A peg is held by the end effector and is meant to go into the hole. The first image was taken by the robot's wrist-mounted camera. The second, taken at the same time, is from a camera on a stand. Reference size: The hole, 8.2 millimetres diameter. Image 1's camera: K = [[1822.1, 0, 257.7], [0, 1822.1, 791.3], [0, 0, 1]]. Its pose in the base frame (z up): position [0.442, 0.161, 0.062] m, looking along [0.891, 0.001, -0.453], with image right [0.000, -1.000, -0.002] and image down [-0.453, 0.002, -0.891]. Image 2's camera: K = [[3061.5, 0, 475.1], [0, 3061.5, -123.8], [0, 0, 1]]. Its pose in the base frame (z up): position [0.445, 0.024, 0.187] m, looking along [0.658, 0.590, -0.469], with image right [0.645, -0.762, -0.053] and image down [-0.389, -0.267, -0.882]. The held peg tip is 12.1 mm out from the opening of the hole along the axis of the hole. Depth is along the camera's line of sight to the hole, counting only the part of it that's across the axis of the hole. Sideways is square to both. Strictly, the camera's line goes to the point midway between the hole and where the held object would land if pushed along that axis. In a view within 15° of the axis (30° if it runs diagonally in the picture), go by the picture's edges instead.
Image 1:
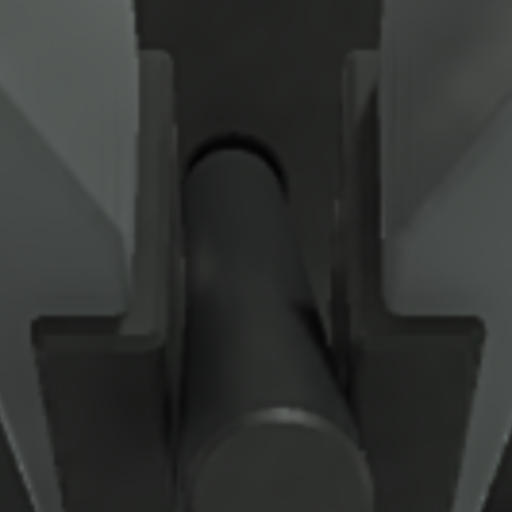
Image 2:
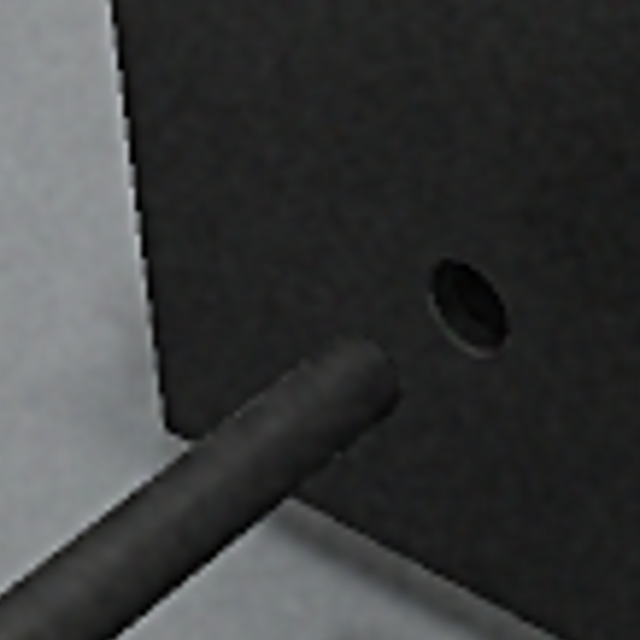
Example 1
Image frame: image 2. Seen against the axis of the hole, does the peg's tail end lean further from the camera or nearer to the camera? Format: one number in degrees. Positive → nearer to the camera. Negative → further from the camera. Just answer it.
2

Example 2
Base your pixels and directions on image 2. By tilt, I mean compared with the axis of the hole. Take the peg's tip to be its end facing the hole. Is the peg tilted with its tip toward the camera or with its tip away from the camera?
It's tilted 2° with its tip away from the camera.

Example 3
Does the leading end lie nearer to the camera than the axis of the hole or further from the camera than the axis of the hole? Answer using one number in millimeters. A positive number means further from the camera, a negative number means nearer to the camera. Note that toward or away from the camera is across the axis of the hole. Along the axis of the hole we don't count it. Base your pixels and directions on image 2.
-0.8

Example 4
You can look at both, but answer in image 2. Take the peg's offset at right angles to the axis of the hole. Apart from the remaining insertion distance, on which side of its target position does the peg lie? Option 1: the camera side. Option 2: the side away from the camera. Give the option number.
1

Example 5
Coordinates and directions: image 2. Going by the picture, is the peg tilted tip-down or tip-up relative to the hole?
tip-up

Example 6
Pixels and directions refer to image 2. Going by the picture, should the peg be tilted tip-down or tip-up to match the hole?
tip-down

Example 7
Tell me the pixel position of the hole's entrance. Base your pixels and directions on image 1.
[233, 190]

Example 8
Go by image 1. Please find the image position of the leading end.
[231, 202]

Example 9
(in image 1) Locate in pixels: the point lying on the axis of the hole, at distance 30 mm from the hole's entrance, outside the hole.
[228, 262]

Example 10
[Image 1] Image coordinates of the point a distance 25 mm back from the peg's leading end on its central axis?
[241, 267]

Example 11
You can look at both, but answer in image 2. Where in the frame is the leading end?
[367, 371]

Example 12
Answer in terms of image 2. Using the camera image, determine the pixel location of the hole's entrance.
[466, 308]

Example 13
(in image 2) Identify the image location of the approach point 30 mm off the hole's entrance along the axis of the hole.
[209, 499]

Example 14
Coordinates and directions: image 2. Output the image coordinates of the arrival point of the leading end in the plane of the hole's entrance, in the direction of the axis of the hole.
[465, 298]

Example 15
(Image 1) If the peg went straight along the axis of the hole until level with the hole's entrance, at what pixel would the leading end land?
[233, 177]

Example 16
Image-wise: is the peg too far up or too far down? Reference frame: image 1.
Too far up

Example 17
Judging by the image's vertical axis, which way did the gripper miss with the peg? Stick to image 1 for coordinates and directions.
Up
